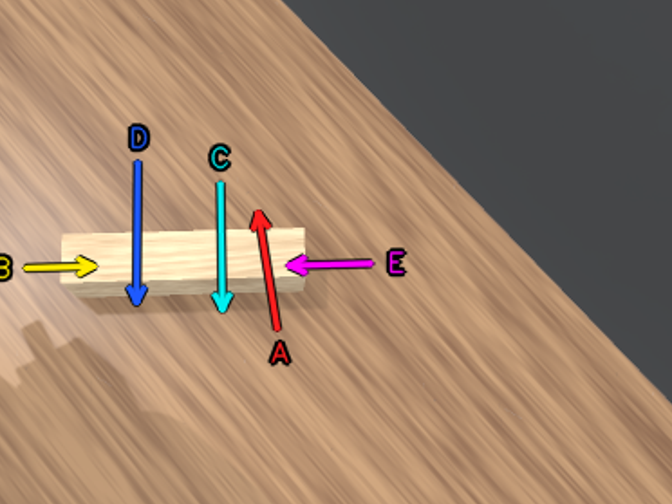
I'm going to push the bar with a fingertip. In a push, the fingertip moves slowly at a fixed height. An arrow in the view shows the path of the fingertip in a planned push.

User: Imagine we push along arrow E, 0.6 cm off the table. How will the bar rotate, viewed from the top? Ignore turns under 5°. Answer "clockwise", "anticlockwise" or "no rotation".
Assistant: no rotation
